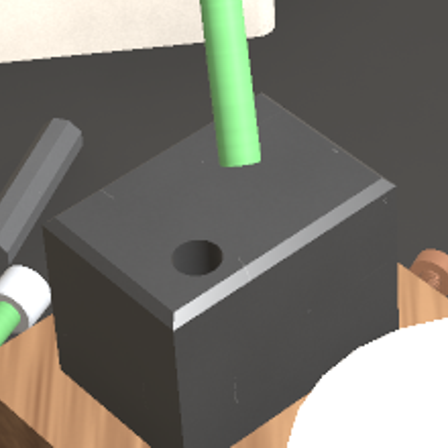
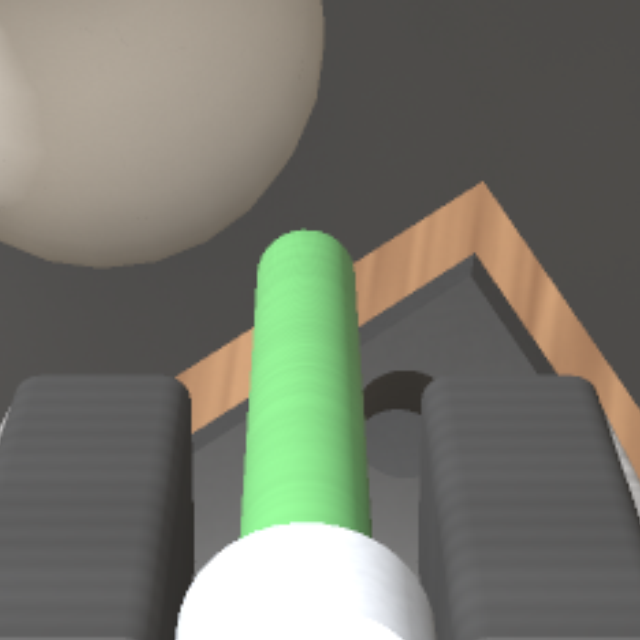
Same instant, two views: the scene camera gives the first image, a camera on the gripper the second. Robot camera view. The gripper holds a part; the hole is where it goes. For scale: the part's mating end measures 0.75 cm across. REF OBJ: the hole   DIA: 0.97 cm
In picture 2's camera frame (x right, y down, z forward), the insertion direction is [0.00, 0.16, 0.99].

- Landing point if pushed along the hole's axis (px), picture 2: (307, 355)
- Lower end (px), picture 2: (306, 277)
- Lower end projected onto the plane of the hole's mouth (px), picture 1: (247, 274)
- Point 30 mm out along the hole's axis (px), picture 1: (187, 135)
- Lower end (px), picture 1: (240, 162)
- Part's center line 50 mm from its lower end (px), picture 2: (306, 561)

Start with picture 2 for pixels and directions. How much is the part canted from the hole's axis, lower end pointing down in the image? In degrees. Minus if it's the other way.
-33
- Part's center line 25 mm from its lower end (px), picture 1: (223, 24)
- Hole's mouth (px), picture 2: (405, 423)
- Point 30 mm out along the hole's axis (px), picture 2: (421, 348)
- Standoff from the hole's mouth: 27.4 mm

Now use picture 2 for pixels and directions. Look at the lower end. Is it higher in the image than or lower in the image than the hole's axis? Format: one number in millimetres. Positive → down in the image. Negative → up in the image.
-6.1

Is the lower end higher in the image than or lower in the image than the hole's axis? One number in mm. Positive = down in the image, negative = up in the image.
-6.1
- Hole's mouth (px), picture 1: (197, 257)
